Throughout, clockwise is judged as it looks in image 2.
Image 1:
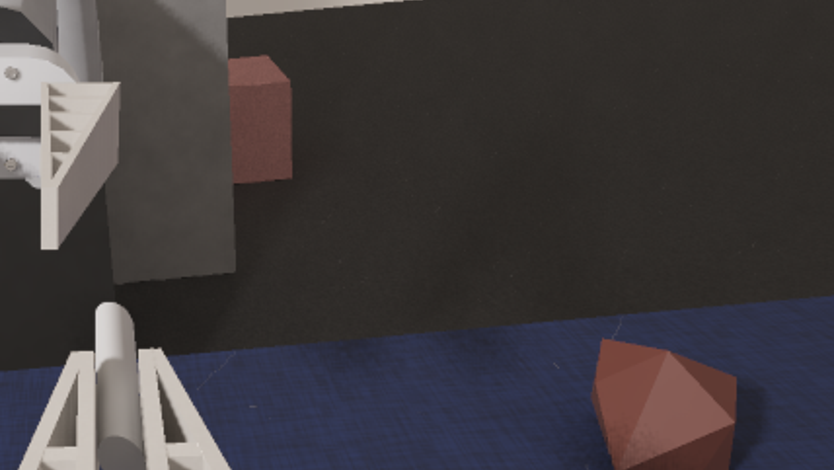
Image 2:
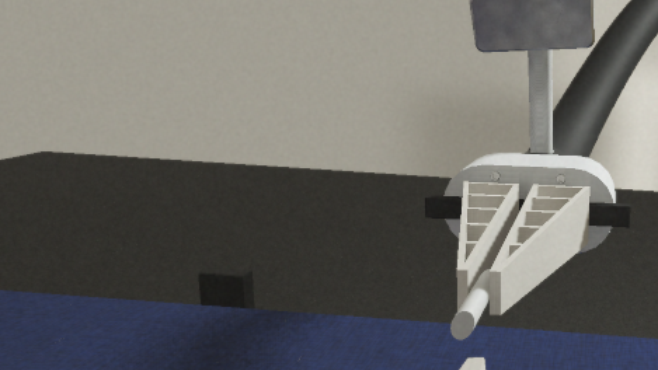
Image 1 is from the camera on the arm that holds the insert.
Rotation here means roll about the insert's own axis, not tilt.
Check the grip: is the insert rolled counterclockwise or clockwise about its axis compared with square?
clockwise
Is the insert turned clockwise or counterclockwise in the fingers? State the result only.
clockwise
